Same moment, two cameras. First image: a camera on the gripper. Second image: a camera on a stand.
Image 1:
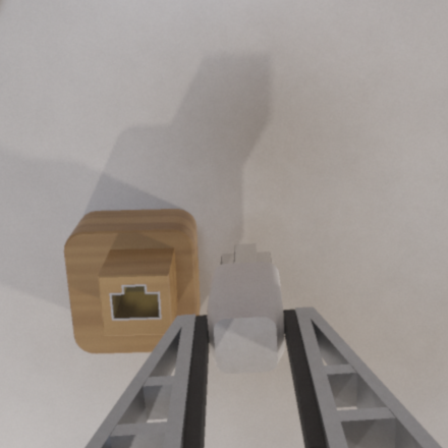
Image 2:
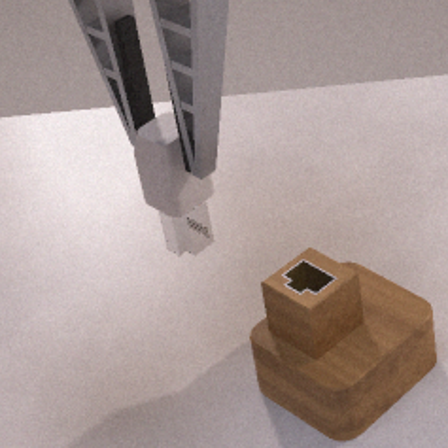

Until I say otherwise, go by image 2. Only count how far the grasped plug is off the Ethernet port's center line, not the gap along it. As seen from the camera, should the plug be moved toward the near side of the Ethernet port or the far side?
near
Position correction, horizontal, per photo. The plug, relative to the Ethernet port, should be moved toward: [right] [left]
Right
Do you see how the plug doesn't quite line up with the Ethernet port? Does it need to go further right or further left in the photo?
It needs to go further right.
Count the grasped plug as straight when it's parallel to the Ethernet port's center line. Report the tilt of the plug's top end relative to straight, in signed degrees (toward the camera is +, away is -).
+3°
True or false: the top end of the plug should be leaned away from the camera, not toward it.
True
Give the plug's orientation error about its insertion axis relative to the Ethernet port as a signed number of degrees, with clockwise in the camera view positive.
-2°
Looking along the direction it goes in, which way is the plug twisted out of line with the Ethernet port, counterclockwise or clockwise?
It's twisted 2° counterclockwise out of line.
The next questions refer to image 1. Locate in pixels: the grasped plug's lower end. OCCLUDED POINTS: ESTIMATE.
(246, 265)
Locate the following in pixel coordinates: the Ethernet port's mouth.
(135, 306)
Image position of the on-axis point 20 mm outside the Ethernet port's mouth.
(122, 349)
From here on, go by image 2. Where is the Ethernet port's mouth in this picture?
(309, 276)
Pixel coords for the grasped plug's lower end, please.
(189, 241)
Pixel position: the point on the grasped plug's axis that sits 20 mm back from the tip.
(177, 181)
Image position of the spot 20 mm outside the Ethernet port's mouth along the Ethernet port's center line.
(300, 215)
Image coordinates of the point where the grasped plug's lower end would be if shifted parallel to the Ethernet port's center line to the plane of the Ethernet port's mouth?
(194, 264)
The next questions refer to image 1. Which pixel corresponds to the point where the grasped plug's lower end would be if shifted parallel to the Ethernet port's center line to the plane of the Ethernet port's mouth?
(245, 251)
